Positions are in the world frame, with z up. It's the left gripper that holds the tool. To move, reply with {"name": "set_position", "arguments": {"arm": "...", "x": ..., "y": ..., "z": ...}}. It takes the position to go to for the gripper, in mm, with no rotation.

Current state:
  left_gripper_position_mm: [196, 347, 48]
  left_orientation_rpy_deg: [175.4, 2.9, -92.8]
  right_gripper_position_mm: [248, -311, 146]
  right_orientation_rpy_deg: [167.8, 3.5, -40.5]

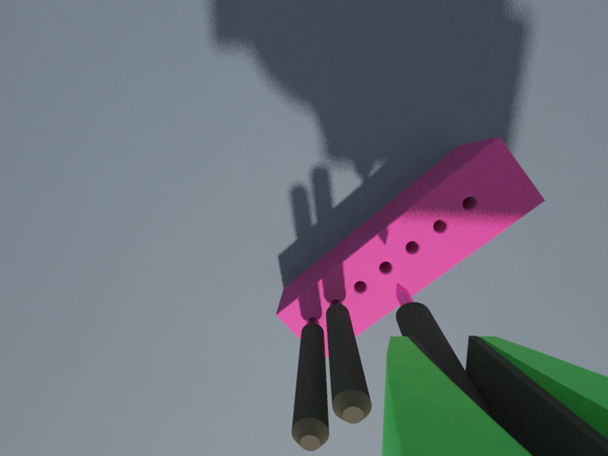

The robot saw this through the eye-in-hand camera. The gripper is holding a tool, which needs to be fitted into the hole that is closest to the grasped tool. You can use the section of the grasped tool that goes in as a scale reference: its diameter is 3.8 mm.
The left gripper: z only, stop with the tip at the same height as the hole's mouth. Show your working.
Now at [196, 347, 48]
Move by [0, 0, -12]
x: 196 + 0 = 196
y: 347 + 0 = 347
z: 48 - 12 = 36
=> {"name": "set_position", "arguments": {"arm": "left", "x": 196, "y": 347, "z": 36}}
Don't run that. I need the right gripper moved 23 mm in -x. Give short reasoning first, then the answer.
Now at [248, -311, 146]
Move by [-23, 0, 0]
x: 248 - 23 = 225
y: -311 + 0 = -311
z: 146 + 0 = 146
=> {"name": "set_position", "arguments": {"arm": "right", "x": 225, "y": -311, "z": 146}}
